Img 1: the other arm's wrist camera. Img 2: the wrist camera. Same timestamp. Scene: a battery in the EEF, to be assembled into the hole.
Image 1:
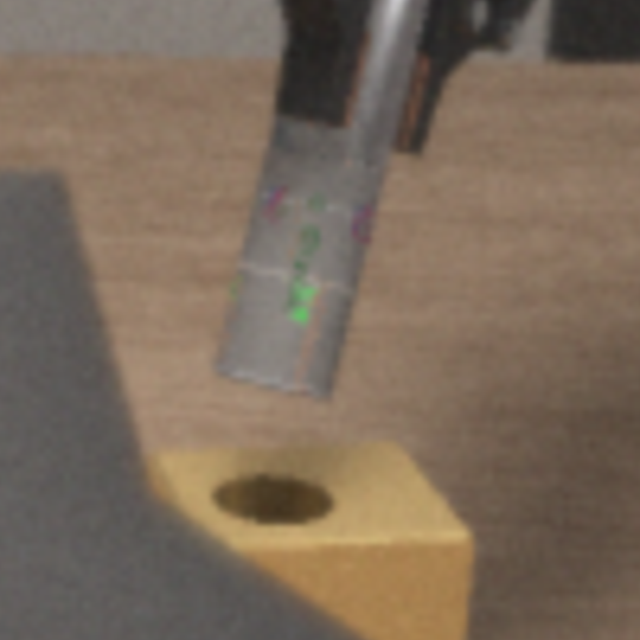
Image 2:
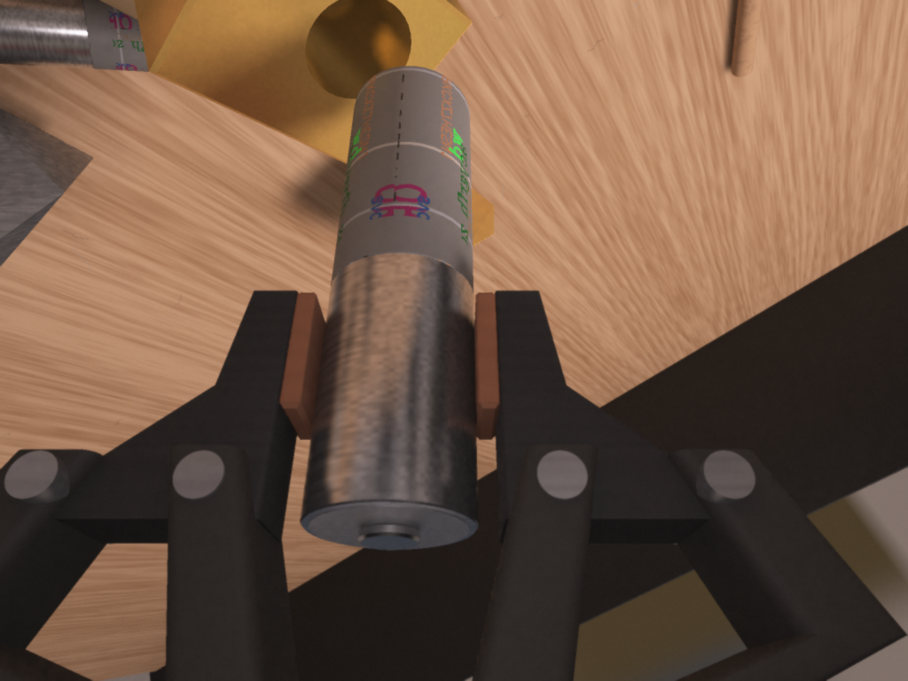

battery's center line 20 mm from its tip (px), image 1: (301, 259)
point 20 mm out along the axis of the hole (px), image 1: (279, 381)
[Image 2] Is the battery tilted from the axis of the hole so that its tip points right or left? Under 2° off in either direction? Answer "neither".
right
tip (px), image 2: (412, 116)
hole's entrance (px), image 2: (359, 50)
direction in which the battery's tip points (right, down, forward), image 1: [-0.22, 0.97, 0.07]
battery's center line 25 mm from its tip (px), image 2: (405, 235)
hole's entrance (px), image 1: (273, 499)
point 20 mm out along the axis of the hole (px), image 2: (396, 120)
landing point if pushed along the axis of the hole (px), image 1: (264, 505)
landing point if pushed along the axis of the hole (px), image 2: (374, 46)
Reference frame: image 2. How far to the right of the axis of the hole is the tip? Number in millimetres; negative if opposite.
3
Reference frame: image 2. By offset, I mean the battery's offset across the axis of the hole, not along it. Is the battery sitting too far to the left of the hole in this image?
No
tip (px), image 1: (270, 386)
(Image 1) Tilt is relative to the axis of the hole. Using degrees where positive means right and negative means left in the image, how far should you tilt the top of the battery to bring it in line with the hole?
-10°
